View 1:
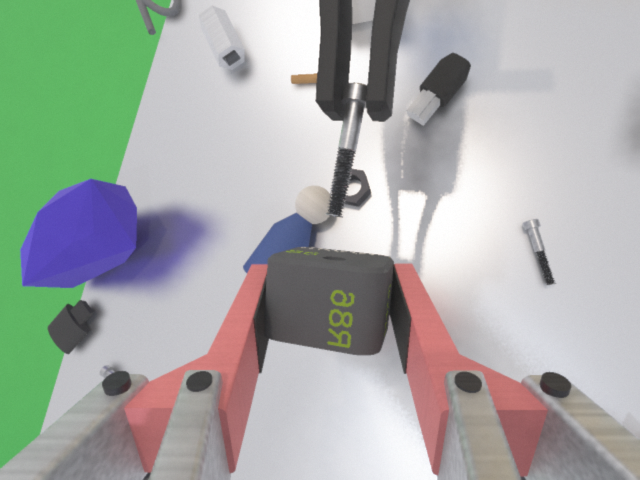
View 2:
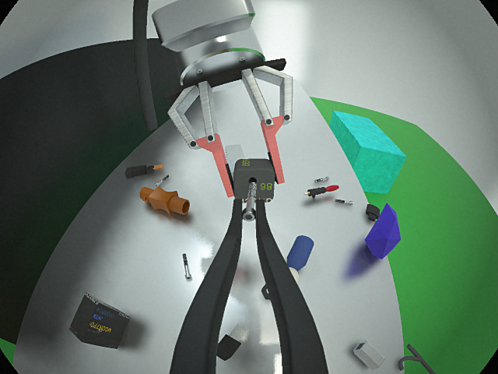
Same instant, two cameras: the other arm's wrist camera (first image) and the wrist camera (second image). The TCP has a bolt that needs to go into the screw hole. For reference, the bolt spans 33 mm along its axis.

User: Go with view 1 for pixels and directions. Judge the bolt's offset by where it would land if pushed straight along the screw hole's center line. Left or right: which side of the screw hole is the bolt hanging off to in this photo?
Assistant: left
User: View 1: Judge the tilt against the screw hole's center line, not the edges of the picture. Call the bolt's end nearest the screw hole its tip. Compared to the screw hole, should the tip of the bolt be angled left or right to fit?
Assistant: Right.
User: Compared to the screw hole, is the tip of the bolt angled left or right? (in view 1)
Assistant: Left.
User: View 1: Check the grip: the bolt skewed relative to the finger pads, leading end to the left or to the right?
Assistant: left
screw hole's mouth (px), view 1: (334, 258)
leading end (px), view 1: (334, 216)
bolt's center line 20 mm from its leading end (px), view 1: (348, 139)
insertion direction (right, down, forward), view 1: [-0.07, 0.99, 0.10]
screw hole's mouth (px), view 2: (252, 181)
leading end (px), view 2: (253, 185)
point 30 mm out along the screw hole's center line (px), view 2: (253, 203)
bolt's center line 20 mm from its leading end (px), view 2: (250, 202)
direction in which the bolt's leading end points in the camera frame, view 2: [0.10, -0.55, 0.83]
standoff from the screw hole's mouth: 11 mm
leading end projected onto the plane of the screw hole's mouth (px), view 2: (252, 177)
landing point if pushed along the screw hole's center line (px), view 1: (331, 259)
